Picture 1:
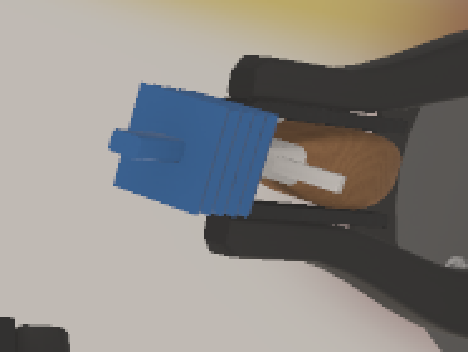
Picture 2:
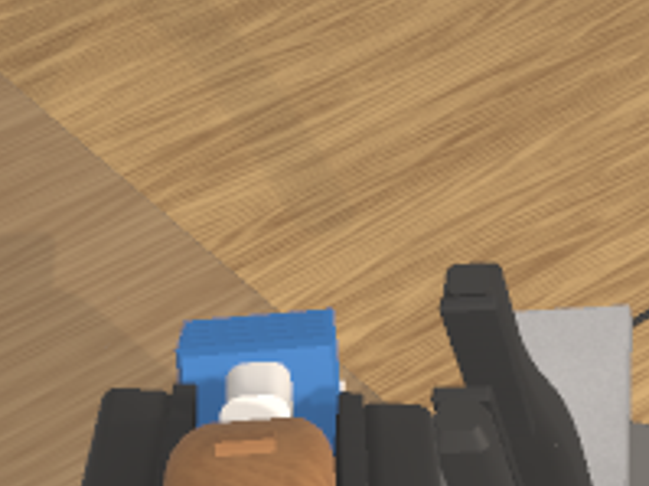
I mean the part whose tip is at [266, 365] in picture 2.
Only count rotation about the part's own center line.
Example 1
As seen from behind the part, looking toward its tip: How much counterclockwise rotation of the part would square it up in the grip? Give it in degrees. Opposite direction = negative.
-8
